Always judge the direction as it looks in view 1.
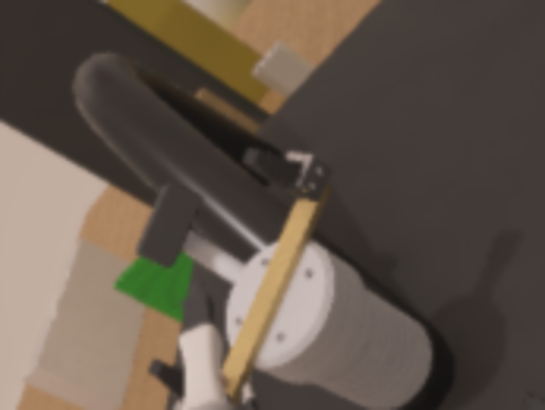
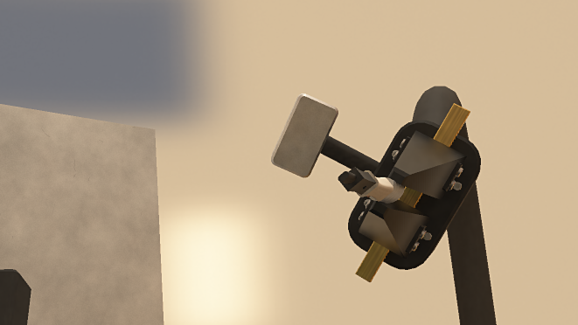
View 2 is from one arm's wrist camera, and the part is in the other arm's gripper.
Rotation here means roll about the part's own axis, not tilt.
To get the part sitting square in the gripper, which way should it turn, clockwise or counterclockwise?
clockwise
